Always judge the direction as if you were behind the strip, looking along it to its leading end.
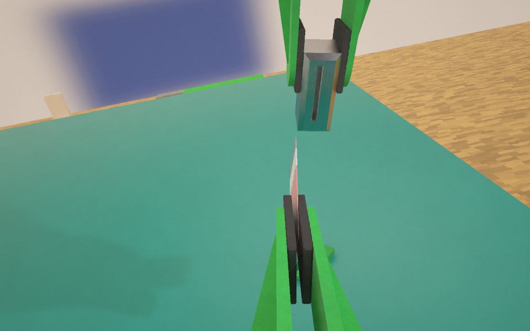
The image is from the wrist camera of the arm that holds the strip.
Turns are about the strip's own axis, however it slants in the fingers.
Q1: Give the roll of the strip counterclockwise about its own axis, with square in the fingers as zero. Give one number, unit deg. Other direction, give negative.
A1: -4
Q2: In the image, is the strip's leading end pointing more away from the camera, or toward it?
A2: Away
